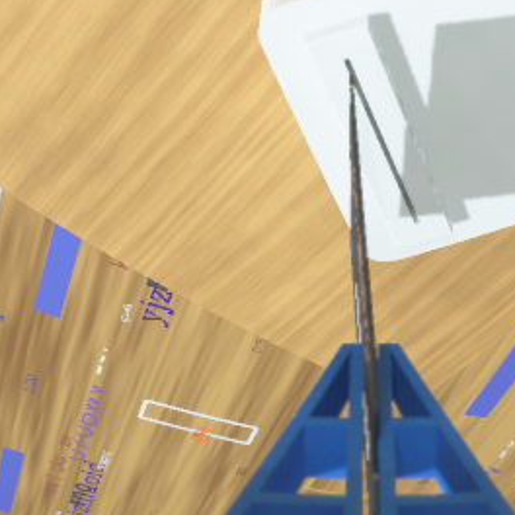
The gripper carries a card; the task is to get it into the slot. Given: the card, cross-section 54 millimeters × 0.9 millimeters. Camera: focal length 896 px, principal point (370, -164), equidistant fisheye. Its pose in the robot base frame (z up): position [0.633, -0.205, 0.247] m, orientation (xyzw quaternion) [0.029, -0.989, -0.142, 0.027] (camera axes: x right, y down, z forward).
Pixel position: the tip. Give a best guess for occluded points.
(351, 169)
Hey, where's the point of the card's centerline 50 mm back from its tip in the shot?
(363, 331)
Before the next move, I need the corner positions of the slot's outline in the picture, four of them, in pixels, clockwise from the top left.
(344, 63), (350, 61), (419, 220), (414, 222)
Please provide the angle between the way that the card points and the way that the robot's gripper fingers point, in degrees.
19°
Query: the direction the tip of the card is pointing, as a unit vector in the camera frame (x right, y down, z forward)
[-0.06, -0.32, 0.95]
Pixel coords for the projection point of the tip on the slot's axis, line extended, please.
(387, 176)
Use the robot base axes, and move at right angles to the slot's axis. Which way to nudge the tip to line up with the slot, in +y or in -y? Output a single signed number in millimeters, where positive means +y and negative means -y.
1.8
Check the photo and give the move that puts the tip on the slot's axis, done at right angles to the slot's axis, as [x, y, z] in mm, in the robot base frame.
[-8.4, 1.8, 0.0]
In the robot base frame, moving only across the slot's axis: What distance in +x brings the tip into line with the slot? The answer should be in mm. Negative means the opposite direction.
-8.4
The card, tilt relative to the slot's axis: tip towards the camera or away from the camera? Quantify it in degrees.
Towards, 2°
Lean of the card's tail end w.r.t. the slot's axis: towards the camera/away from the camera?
Away
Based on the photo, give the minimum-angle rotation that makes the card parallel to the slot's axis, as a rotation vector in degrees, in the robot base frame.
[2, 1, 0]
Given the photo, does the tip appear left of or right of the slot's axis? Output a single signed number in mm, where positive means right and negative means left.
-8.1
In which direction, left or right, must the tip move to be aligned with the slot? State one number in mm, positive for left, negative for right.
-8.1
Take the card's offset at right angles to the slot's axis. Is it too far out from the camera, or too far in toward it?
Too far in toward the camera, 2.8 mm.
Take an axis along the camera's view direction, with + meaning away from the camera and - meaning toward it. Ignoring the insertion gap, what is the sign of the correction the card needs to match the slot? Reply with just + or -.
+
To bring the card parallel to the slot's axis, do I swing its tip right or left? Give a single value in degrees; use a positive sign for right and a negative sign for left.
1
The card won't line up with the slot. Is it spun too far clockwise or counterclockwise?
It's spun 19° too far clockwise.
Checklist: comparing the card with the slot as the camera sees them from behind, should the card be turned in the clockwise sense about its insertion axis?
No
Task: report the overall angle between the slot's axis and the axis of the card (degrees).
2°
